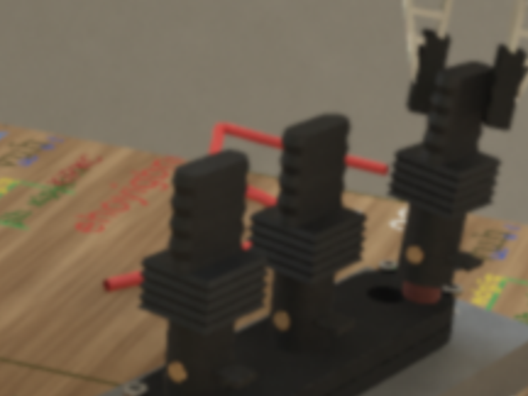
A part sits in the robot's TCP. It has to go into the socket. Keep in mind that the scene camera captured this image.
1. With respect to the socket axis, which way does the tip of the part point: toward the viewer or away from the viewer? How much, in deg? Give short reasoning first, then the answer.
If it were straight, the part would be seen about 66° from end-on
It's seen about 67° from end-on
Its upper end leans 67 - 66 = 1° away from the viewer, so its tip points toward the viewer
Answer: Toward, 1 degree

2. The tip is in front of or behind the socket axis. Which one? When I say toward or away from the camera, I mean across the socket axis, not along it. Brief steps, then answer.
Tip at (420, 295), socket at (386, 294)
Gap along the axis ≈ 3.2 mm
Pushed straight in, it lands at (419, 305)
Its miss has a component of 7.6 px toward the viewer
Scale that way ≈ 1.41 px/mm
Offset = 7.6 / 1.41 = 5.4 mm
Answer: In front

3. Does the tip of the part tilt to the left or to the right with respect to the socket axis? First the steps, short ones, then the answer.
Tip at (420, 295)
50 mm back along its center line: (453, 134)
If it were straight, that would be at (439, 133)
The difference has a component of 14.1 px to the right
At about 3.57 px/mm, that's 14.1 / 3.57 = 3.9 mm
Its upper end leans asin(3.9 / 50) = 4° that way, so its tip points to the left
Answer: Left
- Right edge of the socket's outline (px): (406, 296)
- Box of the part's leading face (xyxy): [403, 288, 438, 303]
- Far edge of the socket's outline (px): (387, 286)
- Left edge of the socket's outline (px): (366, 292)
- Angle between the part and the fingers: 7 degrees
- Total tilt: 5 degrees
